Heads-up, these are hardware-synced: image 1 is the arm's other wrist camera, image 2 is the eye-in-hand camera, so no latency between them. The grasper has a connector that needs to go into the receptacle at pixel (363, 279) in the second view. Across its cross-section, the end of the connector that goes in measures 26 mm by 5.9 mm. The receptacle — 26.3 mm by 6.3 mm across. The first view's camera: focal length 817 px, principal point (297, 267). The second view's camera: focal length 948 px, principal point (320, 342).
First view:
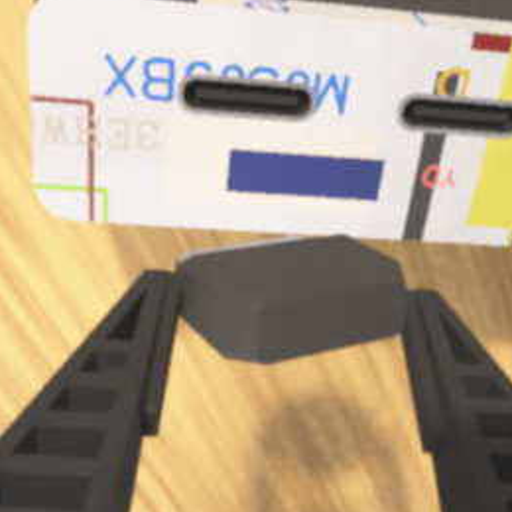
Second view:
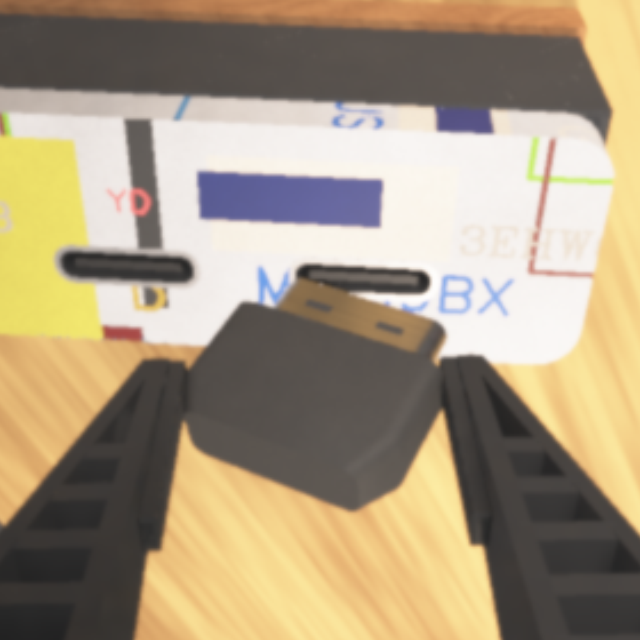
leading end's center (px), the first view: (243, 258)
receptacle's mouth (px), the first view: (247, 98)
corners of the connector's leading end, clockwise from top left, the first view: (174, 252), (306, 234), (305, 264), (175, 285)
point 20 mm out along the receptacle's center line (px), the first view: (253, 136)
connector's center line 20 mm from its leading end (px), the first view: (300, 297)
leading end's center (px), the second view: (367, 311)
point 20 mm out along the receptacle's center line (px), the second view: (359, 340)
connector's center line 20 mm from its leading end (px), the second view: (305, 405)
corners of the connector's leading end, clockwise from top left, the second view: (290, 273), (448, 321), (446, 349), (293, 301)
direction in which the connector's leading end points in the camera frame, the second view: [0.45, -0.67, 0.59]
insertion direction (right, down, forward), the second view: [0.07, -0.59, 0.81]
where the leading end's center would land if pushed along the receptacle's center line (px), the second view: (373, 200)
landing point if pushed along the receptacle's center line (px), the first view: (235, 173)

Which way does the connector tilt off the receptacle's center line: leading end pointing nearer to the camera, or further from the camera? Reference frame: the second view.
nearer

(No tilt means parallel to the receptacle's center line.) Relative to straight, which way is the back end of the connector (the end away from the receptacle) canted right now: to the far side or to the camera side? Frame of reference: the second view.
Far side

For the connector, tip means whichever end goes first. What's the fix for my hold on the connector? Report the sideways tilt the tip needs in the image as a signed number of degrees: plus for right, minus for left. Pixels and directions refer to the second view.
-22.5°

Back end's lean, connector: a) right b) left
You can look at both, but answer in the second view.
b

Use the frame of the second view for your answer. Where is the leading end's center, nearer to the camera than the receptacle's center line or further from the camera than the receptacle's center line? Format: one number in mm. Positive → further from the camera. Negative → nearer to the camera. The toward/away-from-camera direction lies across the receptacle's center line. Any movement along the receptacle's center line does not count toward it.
-16.9

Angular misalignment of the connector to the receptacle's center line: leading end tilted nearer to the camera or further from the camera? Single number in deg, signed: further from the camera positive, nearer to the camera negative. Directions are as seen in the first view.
8.0

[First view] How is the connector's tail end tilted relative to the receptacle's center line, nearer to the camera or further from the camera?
nearer

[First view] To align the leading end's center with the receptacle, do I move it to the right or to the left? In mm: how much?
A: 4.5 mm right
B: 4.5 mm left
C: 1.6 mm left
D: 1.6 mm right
A

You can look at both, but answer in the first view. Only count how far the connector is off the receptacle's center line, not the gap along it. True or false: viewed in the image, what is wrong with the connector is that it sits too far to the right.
False
